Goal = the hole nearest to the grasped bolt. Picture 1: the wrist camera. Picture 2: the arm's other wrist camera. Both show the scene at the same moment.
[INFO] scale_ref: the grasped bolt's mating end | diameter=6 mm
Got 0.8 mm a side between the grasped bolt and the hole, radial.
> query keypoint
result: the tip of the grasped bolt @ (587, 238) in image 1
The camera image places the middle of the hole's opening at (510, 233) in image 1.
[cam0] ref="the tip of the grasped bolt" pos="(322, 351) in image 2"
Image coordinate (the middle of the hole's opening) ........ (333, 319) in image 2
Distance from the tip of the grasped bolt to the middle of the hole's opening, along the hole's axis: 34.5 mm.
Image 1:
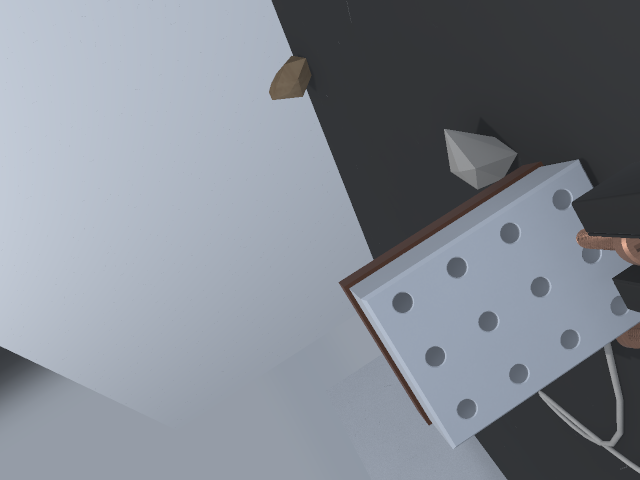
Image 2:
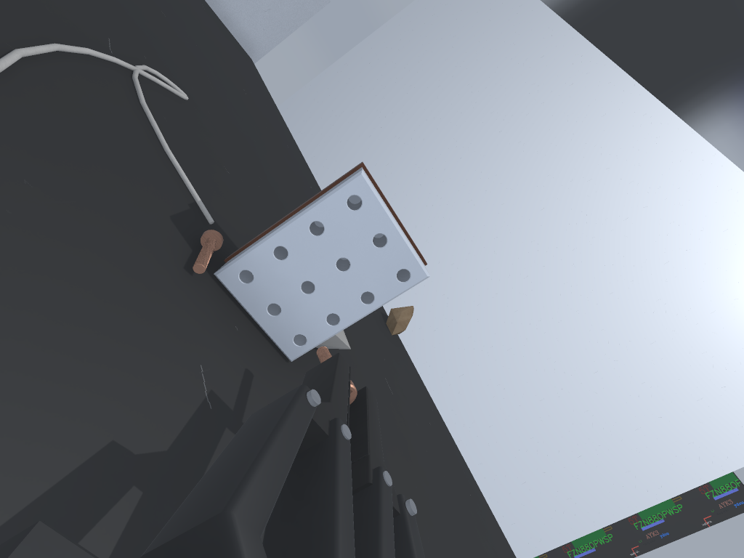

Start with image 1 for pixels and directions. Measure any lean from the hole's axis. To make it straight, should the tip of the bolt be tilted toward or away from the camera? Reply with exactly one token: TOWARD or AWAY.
TOWARD
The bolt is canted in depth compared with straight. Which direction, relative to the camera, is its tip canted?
Away from the camera
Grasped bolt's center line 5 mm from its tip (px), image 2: (324, 356)
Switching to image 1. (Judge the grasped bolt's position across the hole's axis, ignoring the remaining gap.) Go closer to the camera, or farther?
Closer.
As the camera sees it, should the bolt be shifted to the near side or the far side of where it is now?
the near side
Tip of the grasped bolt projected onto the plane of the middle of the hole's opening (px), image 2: (328, 319)
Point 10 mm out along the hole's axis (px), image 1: (526, 234)
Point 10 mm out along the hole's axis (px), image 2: (331, 328)
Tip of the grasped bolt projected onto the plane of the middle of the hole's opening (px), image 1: (517, 234)
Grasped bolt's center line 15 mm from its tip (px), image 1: (610, 238)
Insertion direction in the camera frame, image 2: [-0.03, -0.36, 0.93]
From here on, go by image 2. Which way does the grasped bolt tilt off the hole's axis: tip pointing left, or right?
Left
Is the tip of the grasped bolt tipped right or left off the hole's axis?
Left
